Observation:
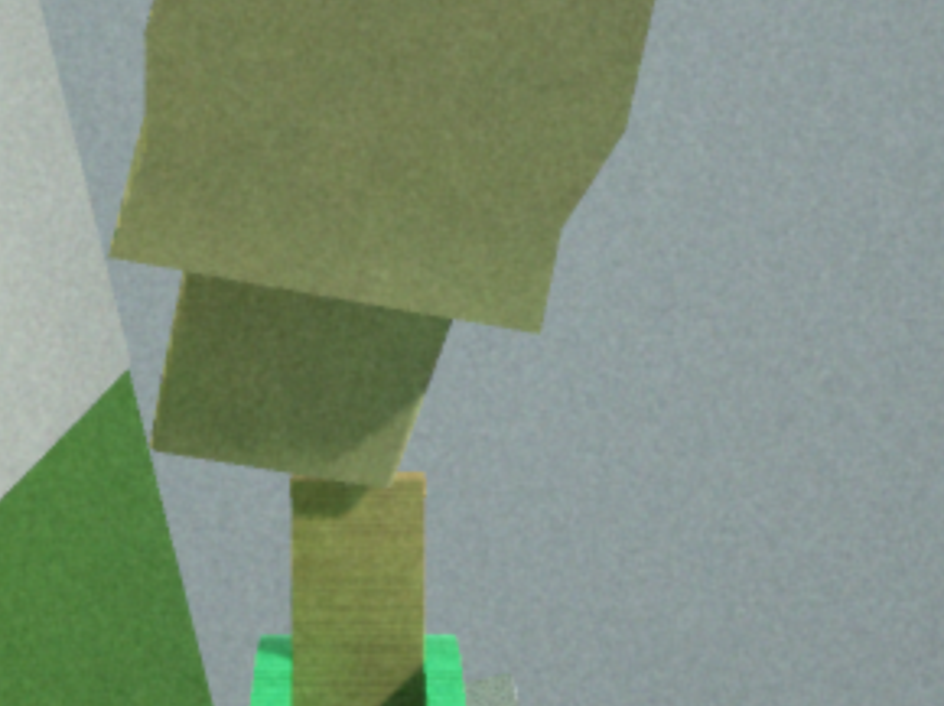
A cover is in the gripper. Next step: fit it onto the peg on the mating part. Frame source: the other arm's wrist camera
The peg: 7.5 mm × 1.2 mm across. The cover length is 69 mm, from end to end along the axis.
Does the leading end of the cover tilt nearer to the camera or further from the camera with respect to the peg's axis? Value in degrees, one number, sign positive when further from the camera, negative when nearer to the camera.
28
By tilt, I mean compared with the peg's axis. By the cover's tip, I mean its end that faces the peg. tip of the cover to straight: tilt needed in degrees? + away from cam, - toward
-28°
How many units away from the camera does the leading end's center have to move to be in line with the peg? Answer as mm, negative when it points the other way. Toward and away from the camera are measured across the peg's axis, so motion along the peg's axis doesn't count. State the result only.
0
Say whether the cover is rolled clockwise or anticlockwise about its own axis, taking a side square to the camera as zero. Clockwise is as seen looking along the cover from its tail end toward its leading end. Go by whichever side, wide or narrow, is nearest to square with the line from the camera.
Anticlockwise
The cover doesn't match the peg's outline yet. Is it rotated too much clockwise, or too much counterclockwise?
It's rotated too much counterclockwise.
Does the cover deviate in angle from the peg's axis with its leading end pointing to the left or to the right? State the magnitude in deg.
Left, 12°
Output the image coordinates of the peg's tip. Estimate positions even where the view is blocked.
(358, 475)
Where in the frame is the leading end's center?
(274, 424)
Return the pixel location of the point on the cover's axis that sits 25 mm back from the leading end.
(380, 50)
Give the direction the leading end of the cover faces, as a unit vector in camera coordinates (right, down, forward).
[-0.22, 0.81, 0.55]
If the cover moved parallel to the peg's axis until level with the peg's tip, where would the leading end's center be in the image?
(275, 474)
